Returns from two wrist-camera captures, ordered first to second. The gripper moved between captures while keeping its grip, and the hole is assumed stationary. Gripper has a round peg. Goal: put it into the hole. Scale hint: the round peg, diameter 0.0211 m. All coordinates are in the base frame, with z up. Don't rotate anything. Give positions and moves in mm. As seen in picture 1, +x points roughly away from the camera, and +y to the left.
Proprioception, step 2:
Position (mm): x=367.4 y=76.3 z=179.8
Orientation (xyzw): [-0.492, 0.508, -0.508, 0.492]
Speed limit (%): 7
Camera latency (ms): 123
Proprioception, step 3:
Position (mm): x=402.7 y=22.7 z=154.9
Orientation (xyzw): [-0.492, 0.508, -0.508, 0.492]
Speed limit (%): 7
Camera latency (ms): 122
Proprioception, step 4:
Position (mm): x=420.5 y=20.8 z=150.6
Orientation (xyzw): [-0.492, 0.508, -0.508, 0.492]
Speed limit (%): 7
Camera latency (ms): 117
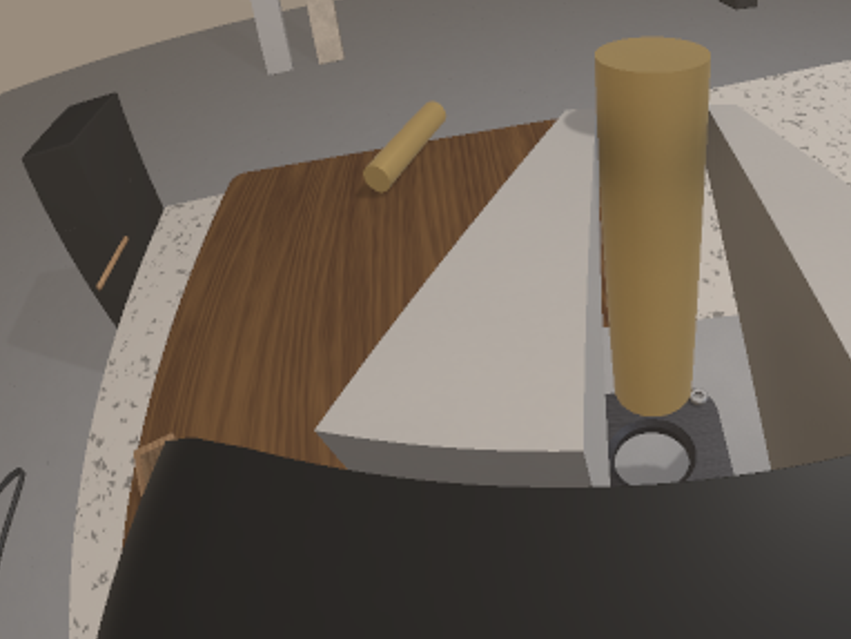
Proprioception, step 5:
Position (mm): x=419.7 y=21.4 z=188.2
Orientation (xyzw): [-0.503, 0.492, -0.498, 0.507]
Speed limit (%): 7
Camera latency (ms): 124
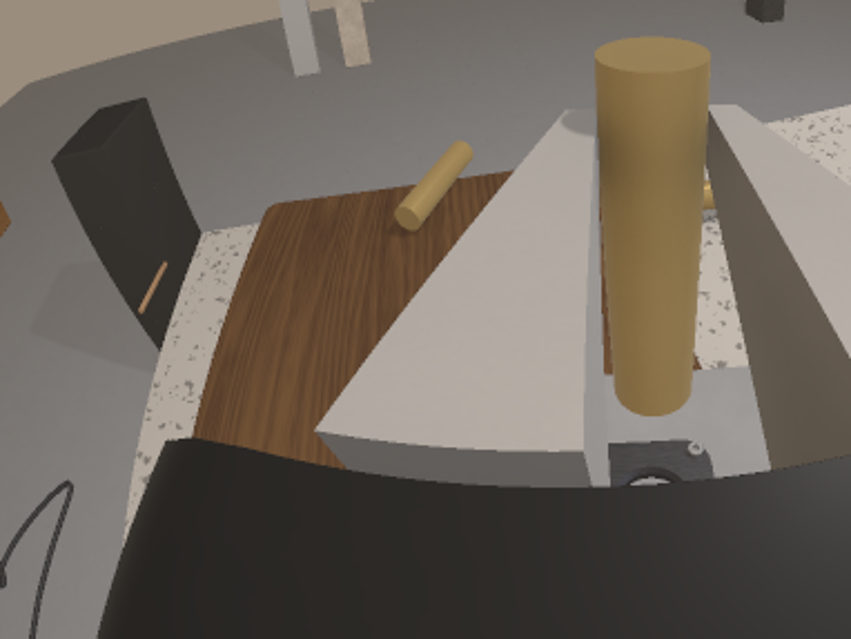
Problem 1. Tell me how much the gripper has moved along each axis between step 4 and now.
x=-0.8 y=0.6 z=37.6
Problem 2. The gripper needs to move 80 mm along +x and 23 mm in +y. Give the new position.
x=499.7 y=44.4 z=188.2
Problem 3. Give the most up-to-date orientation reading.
[-0.503, 0.492, -0.498, 0.507]
